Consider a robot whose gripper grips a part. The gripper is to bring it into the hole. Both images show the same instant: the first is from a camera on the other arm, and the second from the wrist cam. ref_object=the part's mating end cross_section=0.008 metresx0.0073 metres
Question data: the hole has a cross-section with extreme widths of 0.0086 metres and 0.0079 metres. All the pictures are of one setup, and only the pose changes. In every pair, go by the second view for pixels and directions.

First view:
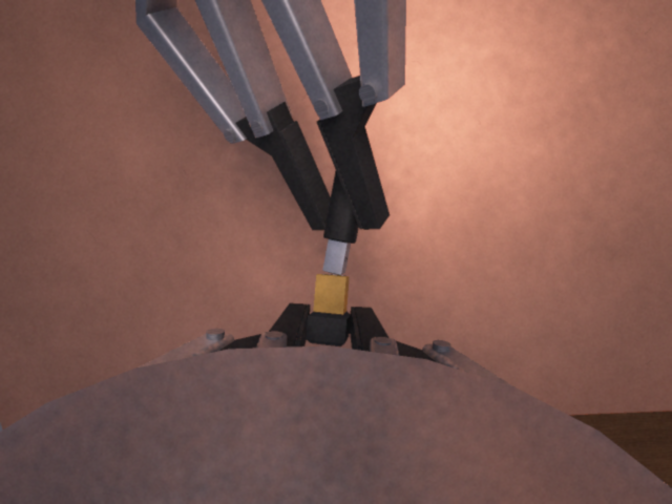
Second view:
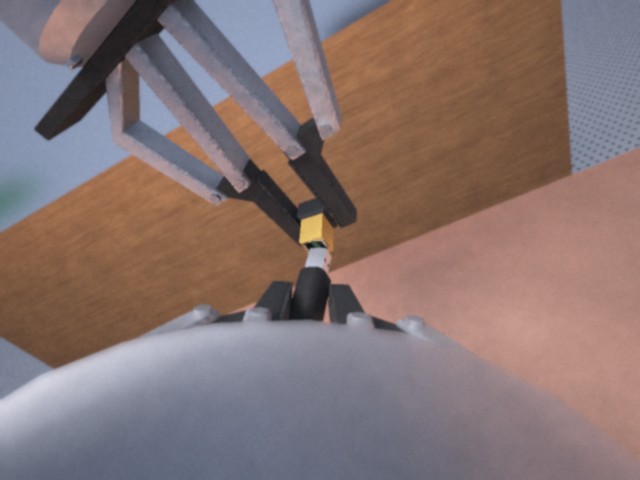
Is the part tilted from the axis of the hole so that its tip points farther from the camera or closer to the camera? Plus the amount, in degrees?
farther, 2°
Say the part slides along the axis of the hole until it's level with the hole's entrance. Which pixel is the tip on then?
(321, 251)
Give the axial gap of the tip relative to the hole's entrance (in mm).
1.0 mm

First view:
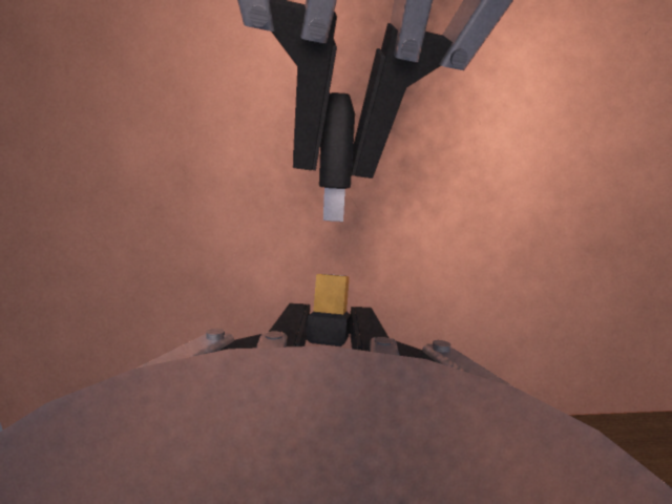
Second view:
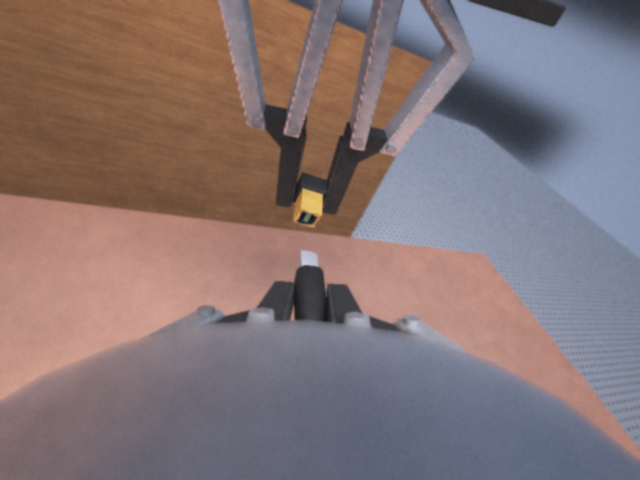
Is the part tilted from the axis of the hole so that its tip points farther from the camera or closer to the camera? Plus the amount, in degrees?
farther, 17°
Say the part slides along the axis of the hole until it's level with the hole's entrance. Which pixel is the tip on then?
(310, 222)
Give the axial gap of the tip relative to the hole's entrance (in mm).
20.4 mm

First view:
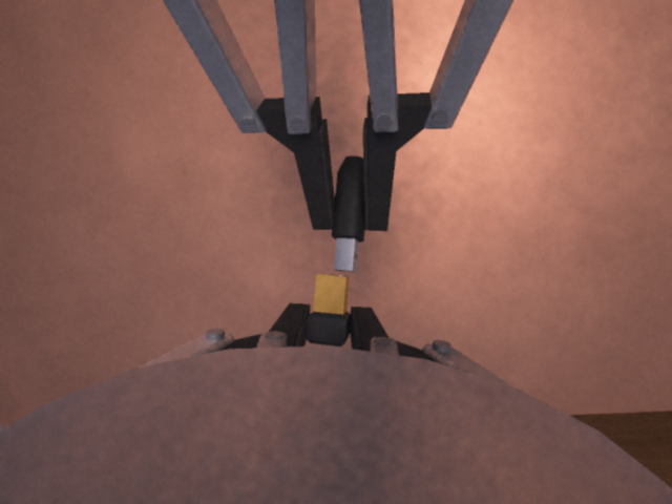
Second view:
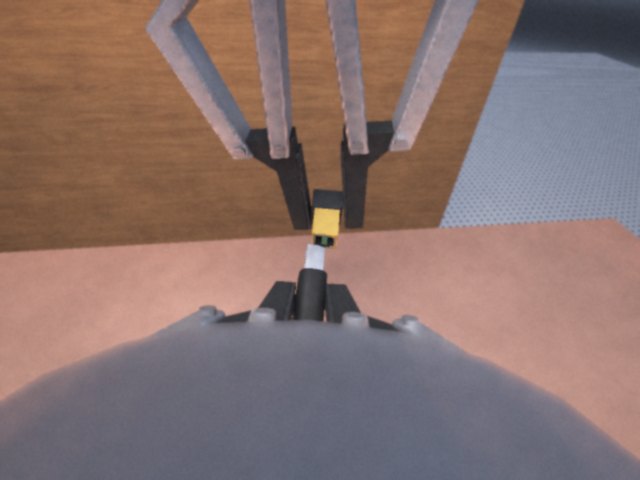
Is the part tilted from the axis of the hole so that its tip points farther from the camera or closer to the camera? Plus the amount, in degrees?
closer, 3°
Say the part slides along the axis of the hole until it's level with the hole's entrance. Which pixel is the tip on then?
(315, 246)
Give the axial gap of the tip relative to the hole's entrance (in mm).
1.7 mm
